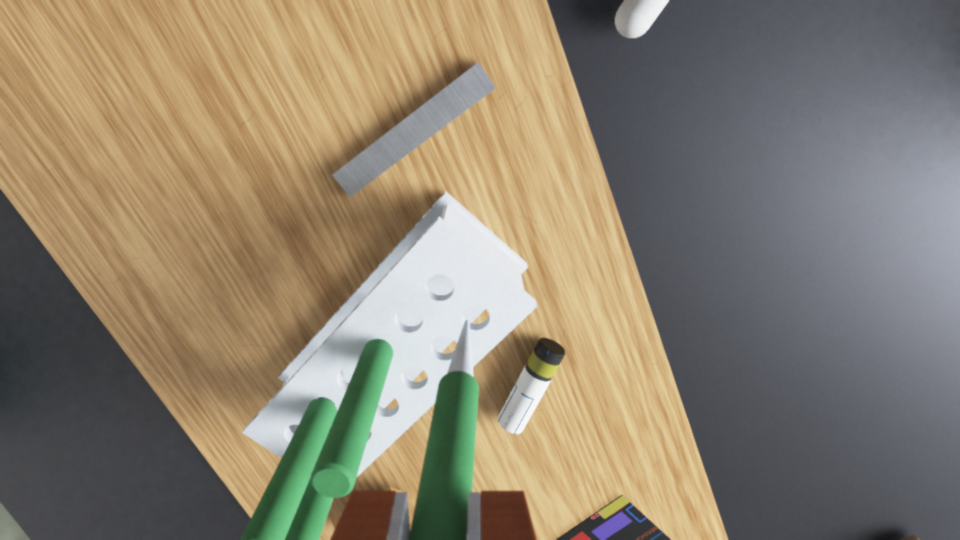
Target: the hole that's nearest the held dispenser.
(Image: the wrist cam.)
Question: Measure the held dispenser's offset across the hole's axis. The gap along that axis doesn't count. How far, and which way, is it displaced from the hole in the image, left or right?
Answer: 3.4 mm left

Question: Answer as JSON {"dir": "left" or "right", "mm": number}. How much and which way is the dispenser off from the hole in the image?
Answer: {"dir": "left", "mm": 3.4}

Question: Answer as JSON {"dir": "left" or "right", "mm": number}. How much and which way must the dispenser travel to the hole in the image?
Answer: {"dir": "right", "mm": 3.4}

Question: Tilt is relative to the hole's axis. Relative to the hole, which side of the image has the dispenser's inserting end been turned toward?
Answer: Right

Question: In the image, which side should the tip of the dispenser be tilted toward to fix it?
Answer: Left

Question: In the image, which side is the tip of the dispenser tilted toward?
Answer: Right

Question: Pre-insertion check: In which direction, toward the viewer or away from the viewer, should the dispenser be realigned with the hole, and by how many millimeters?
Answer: Away from the viewer, 2.4 mm

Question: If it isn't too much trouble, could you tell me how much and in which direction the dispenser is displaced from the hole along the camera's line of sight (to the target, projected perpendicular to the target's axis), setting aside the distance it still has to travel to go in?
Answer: 2.4 mm toward the camera

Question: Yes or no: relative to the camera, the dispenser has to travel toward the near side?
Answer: No
